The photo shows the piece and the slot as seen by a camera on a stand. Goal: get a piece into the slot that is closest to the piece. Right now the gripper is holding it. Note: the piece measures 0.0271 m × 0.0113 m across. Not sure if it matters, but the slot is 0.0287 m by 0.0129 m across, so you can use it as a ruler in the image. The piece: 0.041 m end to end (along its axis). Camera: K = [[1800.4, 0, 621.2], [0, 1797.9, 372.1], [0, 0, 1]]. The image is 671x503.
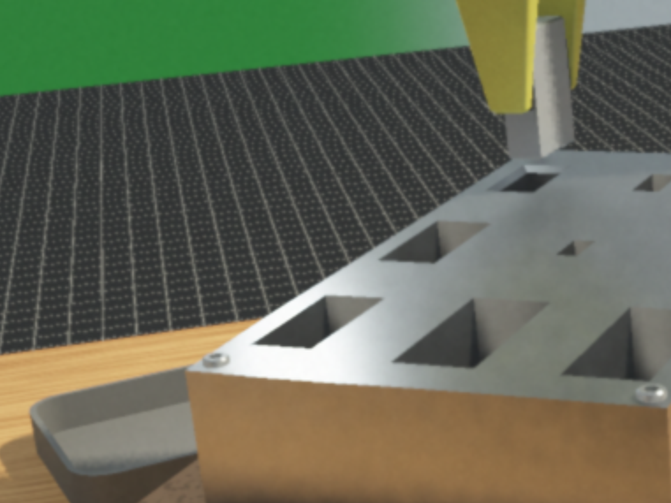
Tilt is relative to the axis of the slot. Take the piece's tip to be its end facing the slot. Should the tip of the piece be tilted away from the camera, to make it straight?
Yes
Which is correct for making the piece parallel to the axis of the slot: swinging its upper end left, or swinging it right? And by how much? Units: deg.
1° right
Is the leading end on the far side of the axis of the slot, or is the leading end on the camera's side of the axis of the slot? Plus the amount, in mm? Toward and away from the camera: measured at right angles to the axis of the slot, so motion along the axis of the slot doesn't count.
Unclear from this view: somewhere between 10 mm to the camera's side and 0 mm. I'd look again from closer, or from another side.
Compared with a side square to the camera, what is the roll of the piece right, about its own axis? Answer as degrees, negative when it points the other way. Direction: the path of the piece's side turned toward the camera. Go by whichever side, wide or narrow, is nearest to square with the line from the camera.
-25
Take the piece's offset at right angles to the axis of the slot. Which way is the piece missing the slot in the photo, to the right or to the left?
It's missing it to the right.
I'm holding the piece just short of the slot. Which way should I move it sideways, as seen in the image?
Left.
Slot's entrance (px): [528, 178]
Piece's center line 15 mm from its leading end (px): [538, 104]
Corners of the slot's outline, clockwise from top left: [492, 189], [527, 166], [563, 167], [529, 190]
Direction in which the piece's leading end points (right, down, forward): [0.08, 0.94, 0.32]
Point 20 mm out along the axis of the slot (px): [523, 117]
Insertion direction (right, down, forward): [0.06, 0.93, 0.36]
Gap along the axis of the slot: 9 mm
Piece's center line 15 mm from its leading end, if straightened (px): [539, 104]
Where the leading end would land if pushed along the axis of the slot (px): [544, 178]
